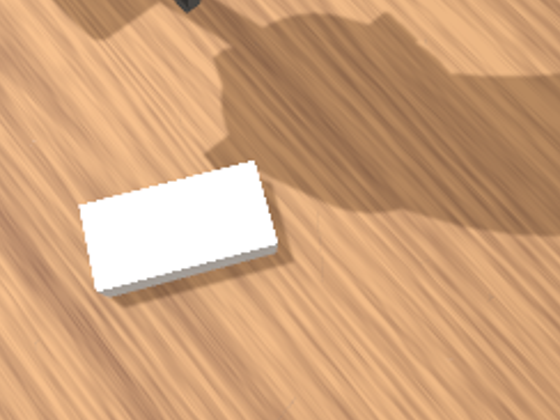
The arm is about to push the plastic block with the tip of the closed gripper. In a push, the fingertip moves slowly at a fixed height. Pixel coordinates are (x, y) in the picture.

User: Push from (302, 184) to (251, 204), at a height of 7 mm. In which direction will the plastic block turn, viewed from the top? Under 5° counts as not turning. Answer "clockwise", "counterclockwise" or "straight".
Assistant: straight
